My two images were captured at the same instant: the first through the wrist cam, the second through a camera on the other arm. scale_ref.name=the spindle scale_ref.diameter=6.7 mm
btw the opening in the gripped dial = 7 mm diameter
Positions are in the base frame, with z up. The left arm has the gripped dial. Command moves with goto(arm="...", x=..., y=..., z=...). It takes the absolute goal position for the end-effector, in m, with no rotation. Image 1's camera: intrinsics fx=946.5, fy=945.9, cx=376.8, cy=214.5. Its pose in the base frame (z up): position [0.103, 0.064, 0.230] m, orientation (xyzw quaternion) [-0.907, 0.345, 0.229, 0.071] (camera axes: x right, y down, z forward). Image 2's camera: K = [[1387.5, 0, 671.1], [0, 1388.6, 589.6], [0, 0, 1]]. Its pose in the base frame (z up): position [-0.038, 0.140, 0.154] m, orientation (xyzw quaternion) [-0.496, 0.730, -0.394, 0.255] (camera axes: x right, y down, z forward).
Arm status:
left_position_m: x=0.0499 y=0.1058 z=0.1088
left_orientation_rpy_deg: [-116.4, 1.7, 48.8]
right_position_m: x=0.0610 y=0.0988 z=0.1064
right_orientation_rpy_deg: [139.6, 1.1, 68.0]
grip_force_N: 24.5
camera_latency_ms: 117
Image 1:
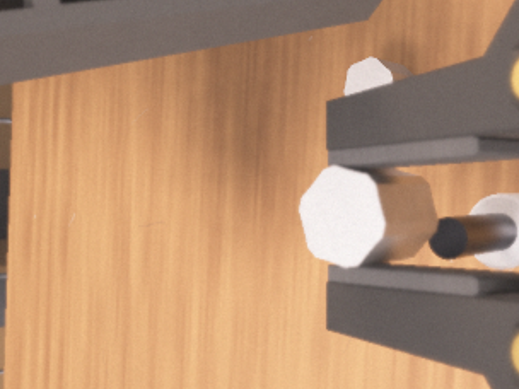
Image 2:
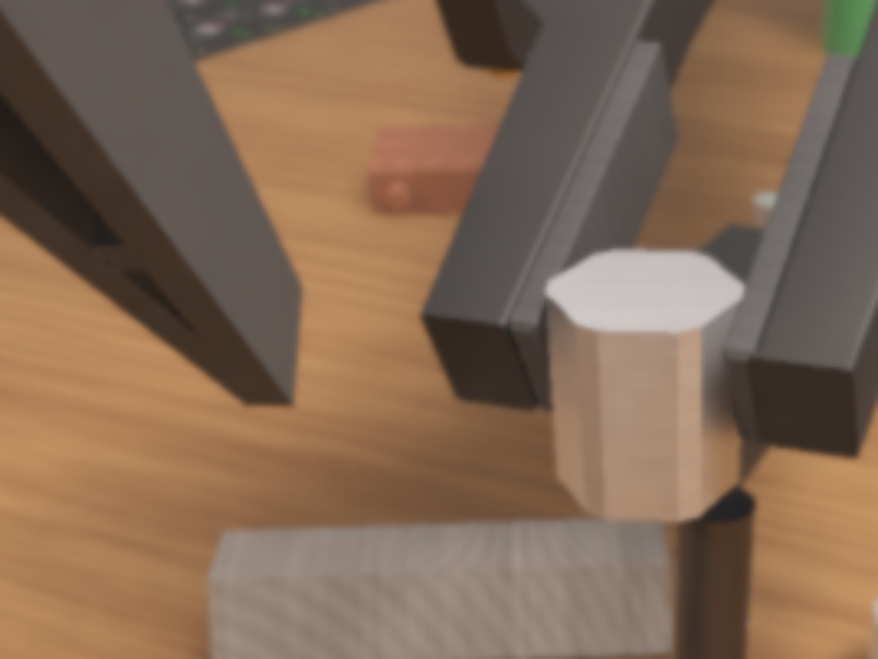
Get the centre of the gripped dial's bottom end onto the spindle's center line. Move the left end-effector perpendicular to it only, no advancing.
goto(arm="left", x=0.0518, y=0.0988, z=0.1088)
